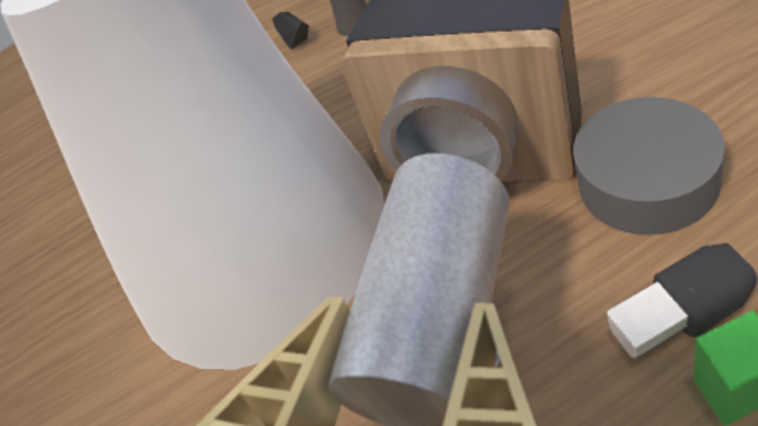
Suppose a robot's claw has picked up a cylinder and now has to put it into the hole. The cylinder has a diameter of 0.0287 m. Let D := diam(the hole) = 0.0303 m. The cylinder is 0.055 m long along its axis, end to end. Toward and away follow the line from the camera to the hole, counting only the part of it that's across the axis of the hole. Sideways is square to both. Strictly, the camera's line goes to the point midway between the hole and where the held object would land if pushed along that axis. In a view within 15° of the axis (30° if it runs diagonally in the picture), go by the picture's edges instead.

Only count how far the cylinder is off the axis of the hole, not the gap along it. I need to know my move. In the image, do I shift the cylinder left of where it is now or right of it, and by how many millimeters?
Left of it, 5 mm

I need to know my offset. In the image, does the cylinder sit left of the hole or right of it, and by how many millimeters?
Right of it, 5 mm

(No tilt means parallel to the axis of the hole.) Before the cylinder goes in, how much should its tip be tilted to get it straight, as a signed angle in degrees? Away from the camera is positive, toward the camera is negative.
+2°

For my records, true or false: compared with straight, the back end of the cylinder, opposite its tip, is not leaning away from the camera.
False

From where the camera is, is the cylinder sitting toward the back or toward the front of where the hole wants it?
front
